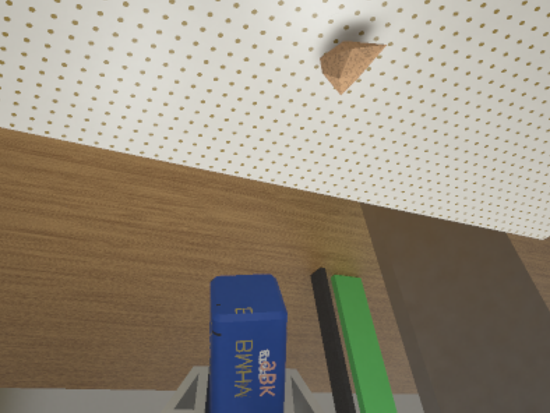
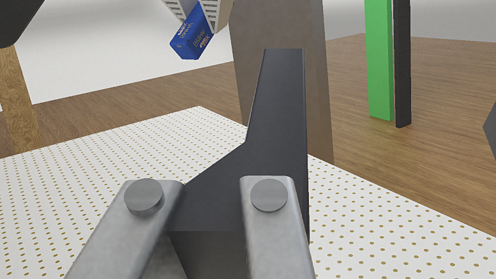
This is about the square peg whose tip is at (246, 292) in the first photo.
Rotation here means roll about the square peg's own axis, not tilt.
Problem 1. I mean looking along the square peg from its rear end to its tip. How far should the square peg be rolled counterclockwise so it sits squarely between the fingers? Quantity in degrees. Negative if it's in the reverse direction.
+7
